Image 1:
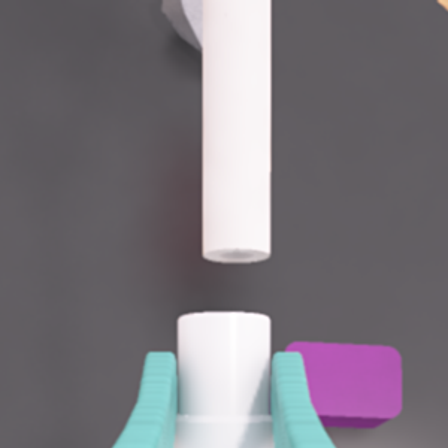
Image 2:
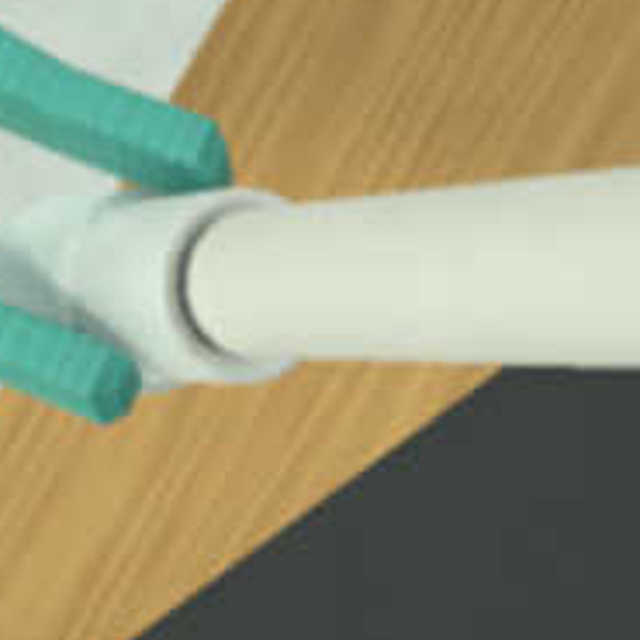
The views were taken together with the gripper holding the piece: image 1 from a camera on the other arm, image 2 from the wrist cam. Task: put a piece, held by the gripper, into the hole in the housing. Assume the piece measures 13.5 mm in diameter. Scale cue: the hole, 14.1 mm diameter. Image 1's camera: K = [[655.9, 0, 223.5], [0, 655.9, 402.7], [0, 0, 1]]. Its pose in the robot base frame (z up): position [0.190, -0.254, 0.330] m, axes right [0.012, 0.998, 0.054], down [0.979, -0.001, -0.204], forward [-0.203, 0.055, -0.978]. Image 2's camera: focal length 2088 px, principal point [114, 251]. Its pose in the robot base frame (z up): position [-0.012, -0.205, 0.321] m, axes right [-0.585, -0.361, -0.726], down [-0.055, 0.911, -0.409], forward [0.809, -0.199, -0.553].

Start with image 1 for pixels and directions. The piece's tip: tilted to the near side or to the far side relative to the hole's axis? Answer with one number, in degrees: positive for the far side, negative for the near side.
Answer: 0
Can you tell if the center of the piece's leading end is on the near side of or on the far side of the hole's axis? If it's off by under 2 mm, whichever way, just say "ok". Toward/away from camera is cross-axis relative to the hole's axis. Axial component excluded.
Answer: near side
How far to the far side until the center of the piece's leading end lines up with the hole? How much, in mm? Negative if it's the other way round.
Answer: 5.1
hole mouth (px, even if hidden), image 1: [223, 318]
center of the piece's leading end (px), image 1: [236, 255]
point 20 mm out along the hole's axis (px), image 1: [223, 223]
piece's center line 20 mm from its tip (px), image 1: [236, 156]
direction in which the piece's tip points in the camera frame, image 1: [0.00, 1.00, 0.01]
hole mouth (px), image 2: [247, 286]
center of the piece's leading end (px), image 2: [254, 283]
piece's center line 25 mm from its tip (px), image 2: [404, 276]
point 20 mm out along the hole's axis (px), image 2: [354, 281]
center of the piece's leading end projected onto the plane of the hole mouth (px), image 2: [194, 285]
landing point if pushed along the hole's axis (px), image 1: [236, 315]
